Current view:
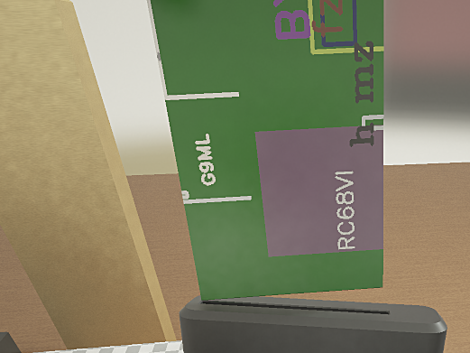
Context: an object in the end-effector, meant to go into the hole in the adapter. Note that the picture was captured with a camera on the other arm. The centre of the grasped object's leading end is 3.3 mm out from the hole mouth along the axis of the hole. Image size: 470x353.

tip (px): [293, 293]
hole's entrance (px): [293, 307]
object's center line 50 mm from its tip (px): [276, 102]
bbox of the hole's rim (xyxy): [199, 300, 389, 314]
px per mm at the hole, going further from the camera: 1.1
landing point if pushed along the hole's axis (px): [293, 304]
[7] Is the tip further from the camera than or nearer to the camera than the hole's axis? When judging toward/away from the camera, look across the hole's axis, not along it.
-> further
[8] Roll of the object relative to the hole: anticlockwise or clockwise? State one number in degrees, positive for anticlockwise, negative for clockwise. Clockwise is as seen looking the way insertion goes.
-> 8
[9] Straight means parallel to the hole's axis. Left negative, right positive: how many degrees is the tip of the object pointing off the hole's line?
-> 5°
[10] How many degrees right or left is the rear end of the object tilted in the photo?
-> 5° left.
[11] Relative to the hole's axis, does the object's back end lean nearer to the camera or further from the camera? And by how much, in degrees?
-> further, 1°
